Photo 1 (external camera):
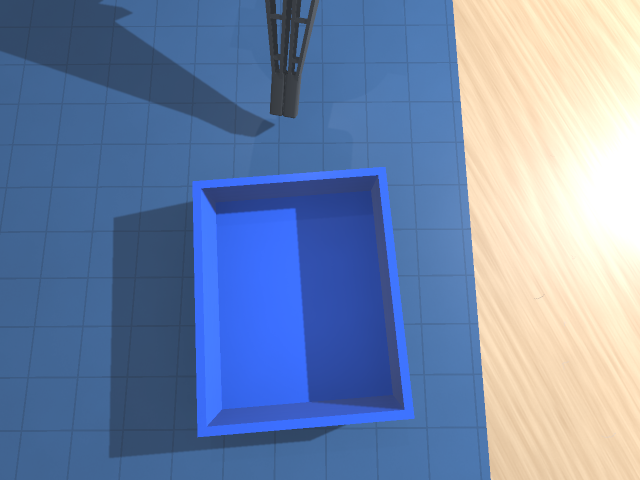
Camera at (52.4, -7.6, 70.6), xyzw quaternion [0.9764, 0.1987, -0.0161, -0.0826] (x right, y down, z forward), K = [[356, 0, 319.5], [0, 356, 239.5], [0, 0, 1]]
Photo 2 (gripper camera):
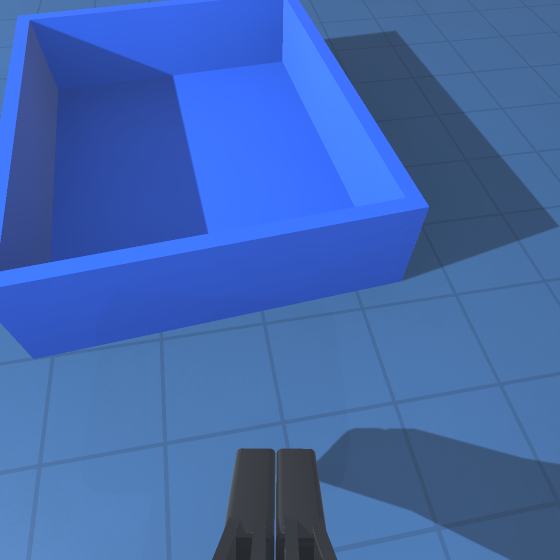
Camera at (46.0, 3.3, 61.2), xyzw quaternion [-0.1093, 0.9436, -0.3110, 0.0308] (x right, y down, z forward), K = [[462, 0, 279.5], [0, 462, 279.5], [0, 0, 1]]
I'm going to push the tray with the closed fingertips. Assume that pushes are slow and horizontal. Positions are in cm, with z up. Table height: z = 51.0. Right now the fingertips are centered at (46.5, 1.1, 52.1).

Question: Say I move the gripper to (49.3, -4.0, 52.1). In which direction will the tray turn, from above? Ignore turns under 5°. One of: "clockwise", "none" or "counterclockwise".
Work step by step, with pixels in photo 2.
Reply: The push goes from (275, 469) to (216, 243).
In photo 2, it goes mostly up.
The center of mass is at (191, 147).
The push's line passes through the center of mass.
Pushing up, through the center of mass, slides it with almost no turn.
Answer: none

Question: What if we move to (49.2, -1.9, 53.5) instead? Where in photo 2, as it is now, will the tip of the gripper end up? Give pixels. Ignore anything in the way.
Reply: (181, 272)

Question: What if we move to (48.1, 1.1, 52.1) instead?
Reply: (197, 450)
